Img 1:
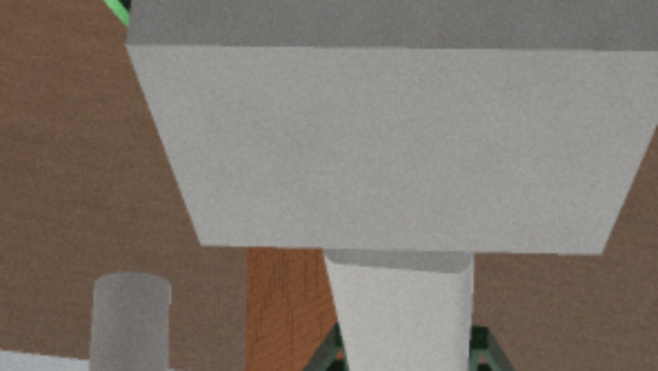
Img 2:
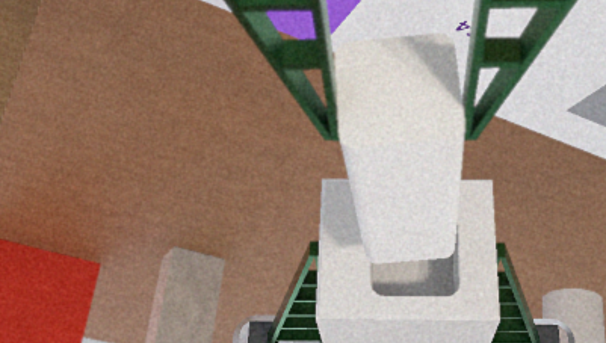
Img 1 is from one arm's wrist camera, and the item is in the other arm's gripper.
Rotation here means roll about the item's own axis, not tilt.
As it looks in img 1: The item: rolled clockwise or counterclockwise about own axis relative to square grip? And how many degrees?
Clockwise, 5°
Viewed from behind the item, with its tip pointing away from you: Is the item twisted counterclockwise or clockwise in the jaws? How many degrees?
Counterclockwise, 5°
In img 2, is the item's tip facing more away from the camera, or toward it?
Away
